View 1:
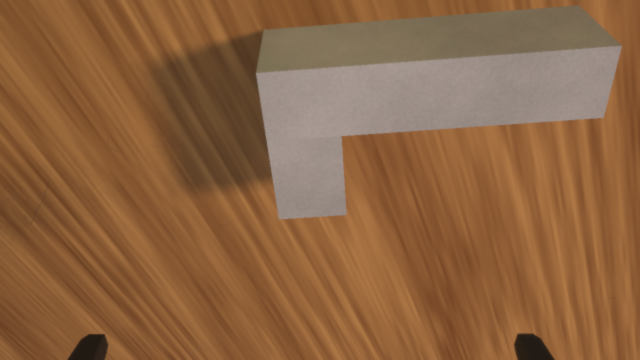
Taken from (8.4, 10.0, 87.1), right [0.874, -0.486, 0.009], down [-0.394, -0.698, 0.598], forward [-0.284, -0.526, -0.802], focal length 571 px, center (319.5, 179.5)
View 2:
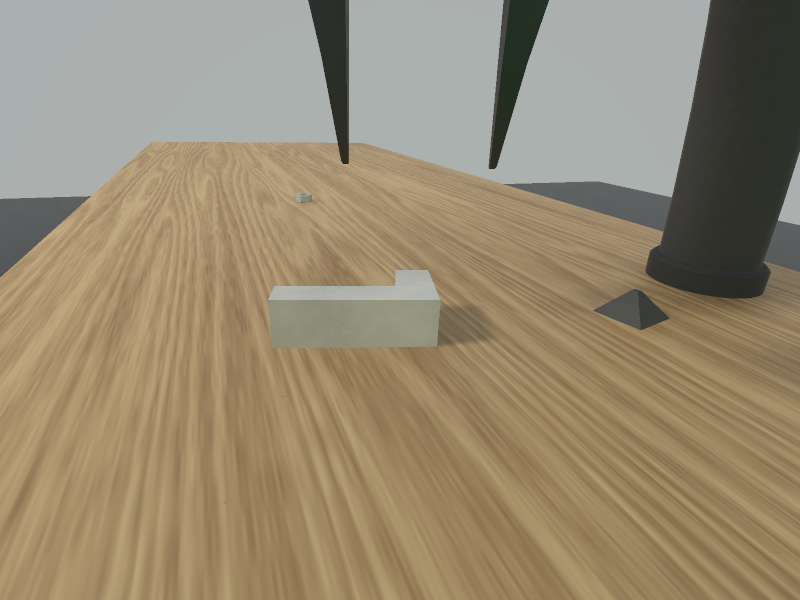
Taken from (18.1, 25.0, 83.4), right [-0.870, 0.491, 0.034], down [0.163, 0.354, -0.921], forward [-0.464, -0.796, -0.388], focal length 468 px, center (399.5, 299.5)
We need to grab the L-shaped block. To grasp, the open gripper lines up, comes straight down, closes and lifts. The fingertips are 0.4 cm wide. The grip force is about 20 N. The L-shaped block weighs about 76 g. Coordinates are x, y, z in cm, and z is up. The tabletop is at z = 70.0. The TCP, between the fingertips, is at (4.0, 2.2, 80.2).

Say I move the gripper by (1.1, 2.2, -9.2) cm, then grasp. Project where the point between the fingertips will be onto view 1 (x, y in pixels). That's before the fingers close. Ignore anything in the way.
(309, 28)

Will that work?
No
